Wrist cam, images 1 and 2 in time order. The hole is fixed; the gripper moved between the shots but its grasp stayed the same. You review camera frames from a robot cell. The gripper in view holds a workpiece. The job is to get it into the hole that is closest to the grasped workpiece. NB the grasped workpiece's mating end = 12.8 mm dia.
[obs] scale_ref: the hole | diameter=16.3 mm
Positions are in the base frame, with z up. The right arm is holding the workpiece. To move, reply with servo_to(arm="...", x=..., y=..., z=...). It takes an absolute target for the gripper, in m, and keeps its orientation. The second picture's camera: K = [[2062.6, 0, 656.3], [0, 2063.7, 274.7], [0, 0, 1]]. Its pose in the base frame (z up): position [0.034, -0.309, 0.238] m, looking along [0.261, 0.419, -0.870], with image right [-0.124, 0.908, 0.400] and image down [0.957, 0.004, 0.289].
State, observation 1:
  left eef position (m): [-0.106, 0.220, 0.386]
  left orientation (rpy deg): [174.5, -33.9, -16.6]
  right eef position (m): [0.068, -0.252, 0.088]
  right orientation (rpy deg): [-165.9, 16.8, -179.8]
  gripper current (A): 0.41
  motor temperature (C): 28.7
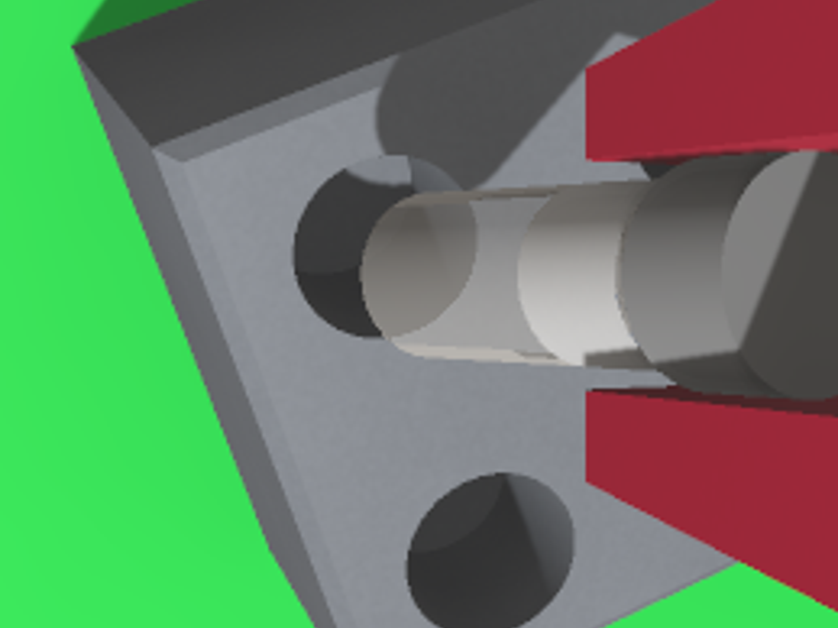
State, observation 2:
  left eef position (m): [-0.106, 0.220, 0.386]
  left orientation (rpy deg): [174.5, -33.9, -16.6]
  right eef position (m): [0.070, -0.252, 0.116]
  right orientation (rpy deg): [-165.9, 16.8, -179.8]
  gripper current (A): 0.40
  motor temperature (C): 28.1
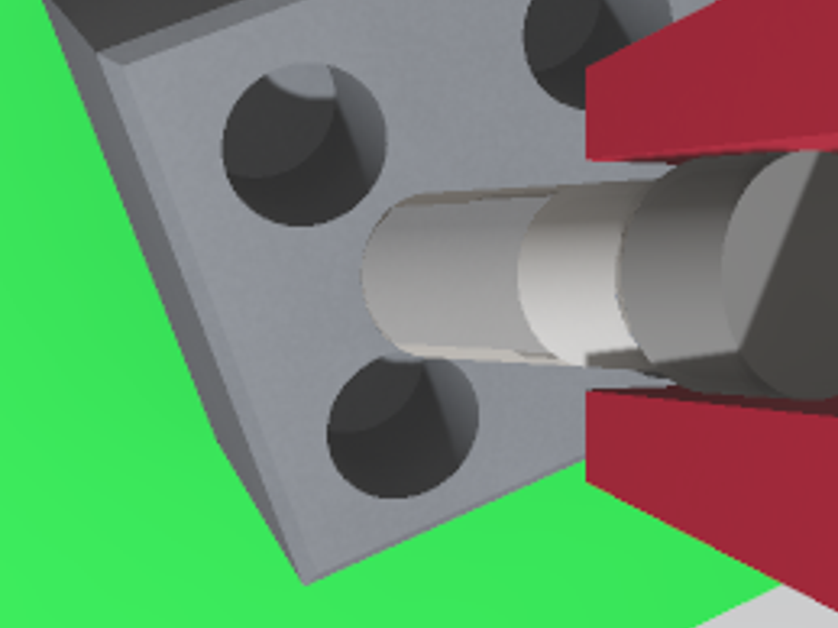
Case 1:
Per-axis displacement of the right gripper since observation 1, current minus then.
[0.002, 0.000, 0.028]
